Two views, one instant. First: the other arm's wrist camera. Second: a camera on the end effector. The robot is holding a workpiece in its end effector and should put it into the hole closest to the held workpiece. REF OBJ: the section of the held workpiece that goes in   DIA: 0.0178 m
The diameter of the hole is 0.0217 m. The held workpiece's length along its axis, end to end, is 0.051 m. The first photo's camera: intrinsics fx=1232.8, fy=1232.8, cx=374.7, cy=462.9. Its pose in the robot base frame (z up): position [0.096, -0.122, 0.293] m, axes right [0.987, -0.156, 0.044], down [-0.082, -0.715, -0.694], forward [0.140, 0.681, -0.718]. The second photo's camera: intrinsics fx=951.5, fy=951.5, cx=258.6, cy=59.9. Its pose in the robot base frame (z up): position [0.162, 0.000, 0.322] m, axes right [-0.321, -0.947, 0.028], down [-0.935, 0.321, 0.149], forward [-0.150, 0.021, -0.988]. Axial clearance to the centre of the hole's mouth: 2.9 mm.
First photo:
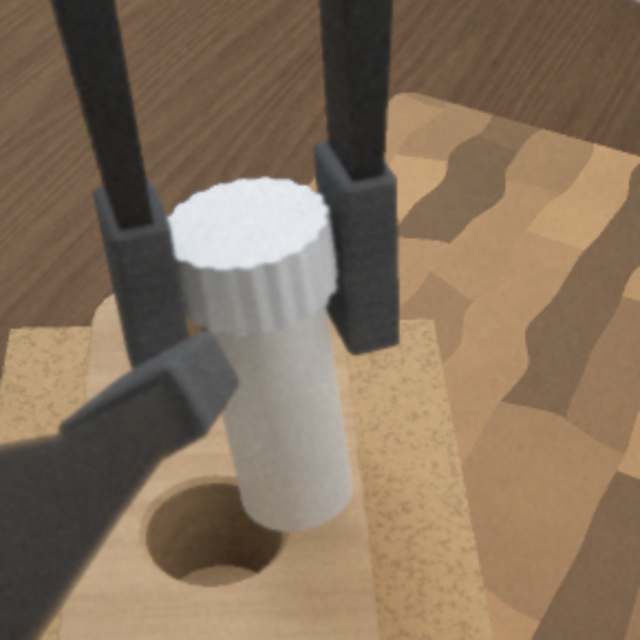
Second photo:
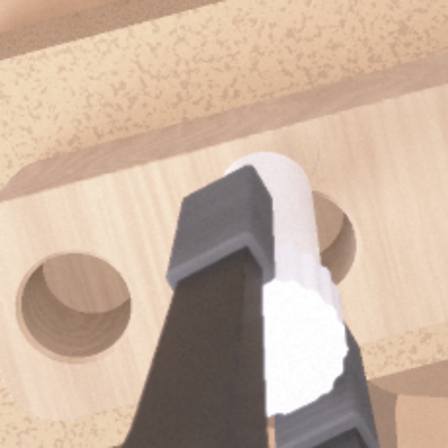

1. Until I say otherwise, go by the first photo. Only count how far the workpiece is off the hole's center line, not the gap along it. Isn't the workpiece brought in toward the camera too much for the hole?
No
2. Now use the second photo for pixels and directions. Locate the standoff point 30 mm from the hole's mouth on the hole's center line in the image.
(315, 310)
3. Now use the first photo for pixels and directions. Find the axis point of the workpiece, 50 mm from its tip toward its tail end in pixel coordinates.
(246, 228)
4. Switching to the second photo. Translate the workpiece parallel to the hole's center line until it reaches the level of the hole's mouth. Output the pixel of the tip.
(264, 188)
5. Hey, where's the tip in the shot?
(264, 193)
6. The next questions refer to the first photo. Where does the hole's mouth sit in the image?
(214, 529)
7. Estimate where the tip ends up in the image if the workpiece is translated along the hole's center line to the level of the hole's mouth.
(298, 507)
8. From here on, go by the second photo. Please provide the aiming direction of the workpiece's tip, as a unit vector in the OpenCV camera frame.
[0.00, -0.29, 0.96]
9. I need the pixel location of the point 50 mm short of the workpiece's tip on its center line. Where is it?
(267, 344)
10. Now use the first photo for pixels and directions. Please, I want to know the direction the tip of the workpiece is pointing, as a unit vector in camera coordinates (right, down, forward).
[0.10, 0.73, 0.68]
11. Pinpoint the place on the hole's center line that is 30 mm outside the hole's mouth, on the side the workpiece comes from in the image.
(203, 389)
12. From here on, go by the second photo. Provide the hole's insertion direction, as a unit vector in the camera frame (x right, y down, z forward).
[-0.03, -0.15, 0.99]
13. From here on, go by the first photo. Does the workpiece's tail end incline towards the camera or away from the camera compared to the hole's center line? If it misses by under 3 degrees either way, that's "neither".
Away
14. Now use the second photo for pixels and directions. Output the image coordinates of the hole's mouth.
(301, 248)
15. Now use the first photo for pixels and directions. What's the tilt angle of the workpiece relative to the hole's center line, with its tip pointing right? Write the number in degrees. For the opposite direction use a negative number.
8
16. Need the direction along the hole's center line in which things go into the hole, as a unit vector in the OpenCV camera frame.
[-0.04, 0.69, 0.72]
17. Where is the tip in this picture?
(298, 495)
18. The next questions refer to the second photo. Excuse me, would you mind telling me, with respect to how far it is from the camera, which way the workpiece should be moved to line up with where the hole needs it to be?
Farther from the camera
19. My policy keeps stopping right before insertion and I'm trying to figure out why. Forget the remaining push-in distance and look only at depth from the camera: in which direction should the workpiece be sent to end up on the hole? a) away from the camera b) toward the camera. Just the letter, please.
a
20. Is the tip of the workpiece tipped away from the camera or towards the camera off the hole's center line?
Towards
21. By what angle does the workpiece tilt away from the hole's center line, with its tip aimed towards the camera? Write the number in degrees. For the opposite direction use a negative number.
8
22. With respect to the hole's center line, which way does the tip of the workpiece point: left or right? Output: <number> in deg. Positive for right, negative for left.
3
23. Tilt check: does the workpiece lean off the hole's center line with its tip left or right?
Right
